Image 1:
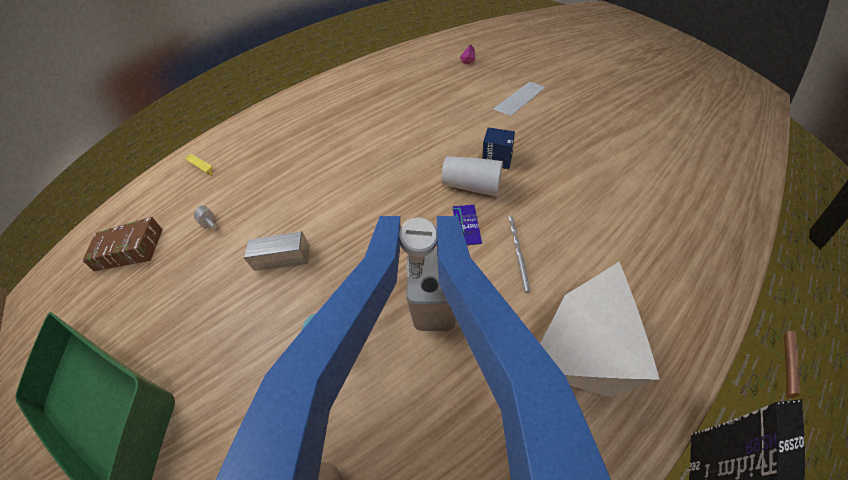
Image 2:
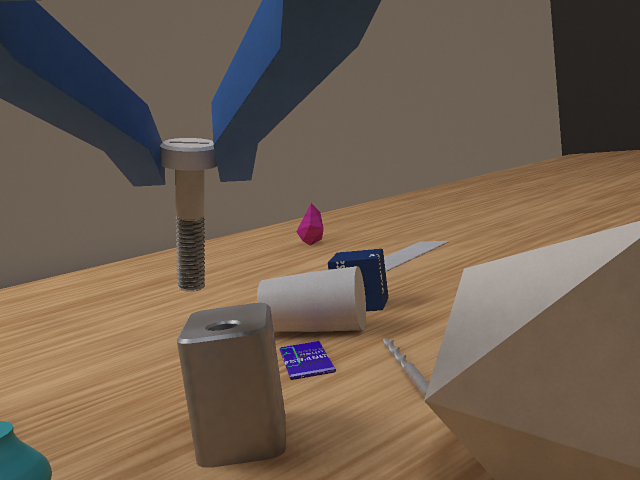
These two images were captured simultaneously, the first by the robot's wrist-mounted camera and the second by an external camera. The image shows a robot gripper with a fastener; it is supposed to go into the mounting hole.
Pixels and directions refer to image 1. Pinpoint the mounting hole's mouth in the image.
[430, 284]
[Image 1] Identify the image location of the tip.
[414, 272]
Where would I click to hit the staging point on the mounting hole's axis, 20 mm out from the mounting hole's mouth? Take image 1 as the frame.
[427, 263]
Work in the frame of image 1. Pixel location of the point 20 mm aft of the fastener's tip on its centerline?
[416, 255]
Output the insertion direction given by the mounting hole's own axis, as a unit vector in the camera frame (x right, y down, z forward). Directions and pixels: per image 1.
[0.08, 0.61, 0.79]
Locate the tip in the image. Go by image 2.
[191, 286]
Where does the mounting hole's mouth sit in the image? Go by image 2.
[222, 325]
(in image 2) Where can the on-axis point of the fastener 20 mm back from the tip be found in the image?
[190, 218]
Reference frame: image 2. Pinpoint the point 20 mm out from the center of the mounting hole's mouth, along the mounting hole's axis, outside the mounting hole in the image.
[212, 257]
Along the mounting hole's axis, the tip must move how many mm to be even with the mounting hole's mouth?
12.5 mm
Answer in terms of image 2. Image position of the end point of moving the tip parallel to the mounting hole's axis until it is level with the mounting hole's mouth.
[197, 329]
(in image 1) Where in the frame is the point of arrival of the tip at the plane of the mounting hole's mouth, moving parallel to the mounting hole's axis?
[416, 285]
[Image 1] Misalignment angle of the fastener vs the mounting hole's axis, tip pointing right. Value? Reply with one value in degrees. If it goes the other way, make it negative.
-7
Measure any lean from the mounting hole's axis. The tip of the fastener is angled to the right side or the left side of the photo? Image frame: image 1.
It is angled to the left side.
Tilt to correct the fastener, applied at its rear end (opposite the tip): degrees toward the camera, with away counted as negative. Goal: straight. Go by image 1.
-12°
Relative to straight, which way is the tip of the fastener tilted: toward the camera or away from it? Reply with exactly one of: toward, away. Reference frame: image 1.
away
